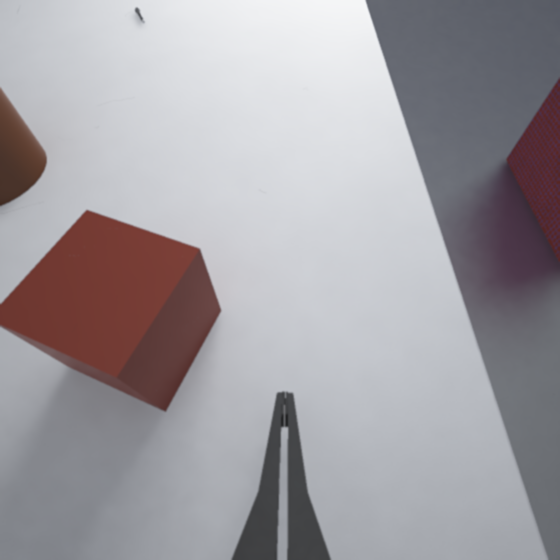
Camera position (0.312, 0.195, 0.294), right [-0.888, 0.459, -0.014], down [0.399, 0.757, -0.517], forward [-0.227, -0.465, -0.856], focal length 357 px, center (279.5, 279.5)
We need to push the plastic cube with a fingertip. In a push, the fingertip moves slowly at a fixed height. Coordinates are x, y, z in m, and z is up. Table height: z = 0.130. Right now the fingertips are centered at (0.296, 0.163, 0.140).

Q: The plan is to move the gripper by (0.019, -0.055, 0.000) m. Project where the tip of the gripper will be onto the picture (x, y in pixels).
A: (196, 312)

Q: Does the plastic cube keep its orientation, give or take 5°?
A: No.

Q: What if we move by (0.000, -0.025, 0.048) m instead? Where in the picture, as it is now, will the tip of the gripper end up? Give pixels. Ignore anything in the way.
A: (250, 296)
